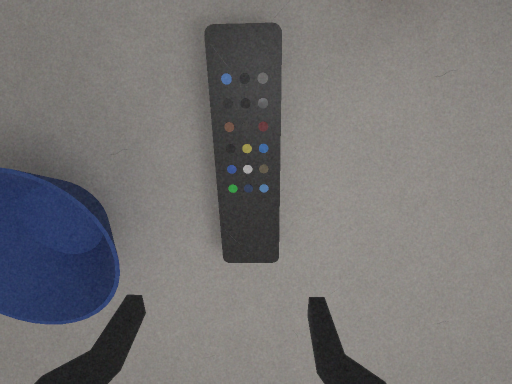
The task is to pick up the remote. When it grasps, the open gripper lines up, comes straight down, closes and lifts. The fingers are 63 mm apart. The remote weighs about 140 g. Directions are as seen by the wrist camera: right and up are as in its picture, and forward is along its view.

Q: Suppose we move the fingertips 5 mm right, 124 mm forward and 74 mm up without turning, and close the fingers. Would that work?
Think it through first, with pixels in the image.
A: Open fingertips: (207, 152) and (287, 152)
Their height above the table: 3 mm
Way in: clear.
The fingers overlap it by 16 mm from their tips.
Width at the pads: 48 mm
Once gripped, the pads press on it head-on.
Weight: about 140 g
Center of mass: (248, 159), 3 mm horizontally from the middle of where it's gripped
The pads can hold that.
Answer: Yes

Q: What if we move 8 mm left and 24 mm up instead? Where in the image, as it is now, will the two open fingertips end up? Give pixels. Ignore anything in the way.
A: (123, 242) and (287, 243)

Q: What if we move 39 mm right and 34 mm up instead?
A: (245, 215) and (410, 216)

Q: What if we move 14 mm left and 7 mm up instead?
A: (108, 285) and (271, 286)

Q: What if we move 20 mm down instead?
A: (144, 357) and (308, 359)
